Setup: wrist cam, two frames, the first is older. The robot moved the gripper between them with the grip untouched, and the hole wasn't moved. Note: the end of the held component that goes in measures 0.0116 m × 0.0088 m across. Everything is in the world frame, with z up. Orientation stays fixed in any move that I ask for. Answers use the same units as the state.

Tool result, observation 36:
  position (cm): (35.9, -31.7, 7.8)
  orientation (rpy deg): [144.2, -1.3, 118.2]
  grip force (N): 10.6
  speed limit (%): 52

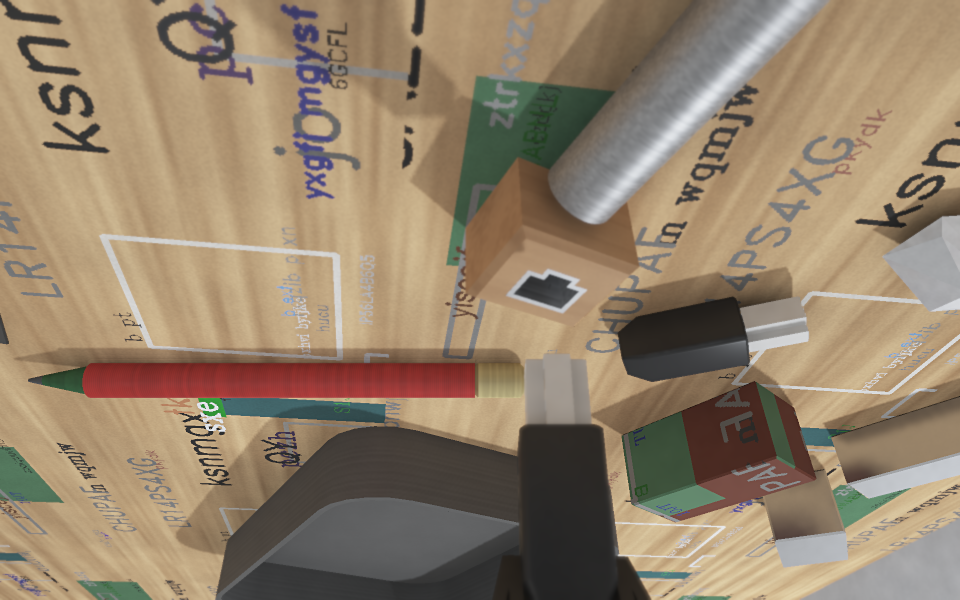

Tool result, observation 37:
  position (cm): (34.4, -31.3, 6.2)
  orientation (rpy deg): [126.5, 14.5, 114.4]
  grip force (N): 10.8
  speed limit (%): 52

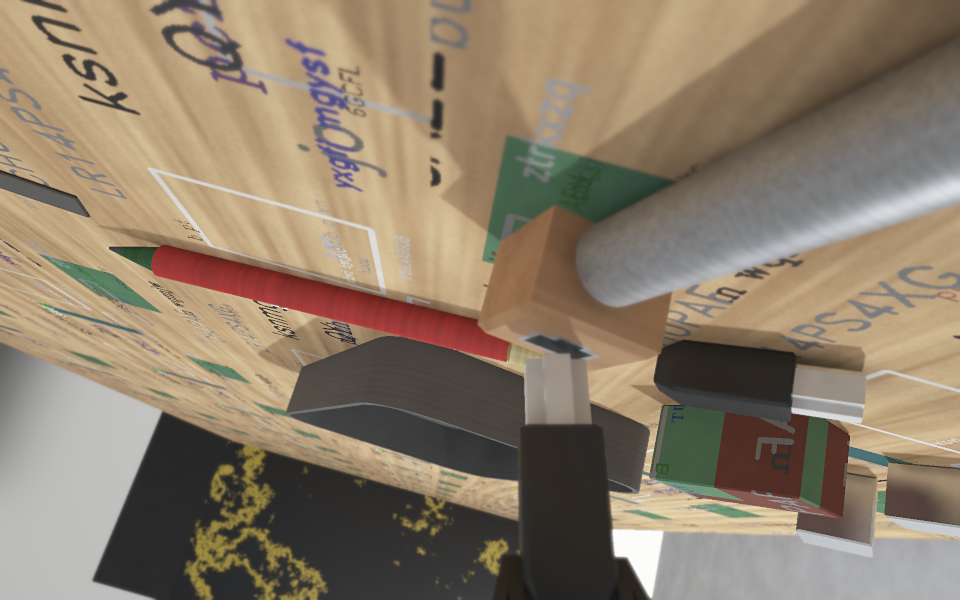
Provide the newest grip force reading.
10.8 N
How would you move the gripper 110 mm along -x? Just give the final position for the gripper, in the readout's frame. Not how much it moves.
(23.4, -31.3, 6.2)
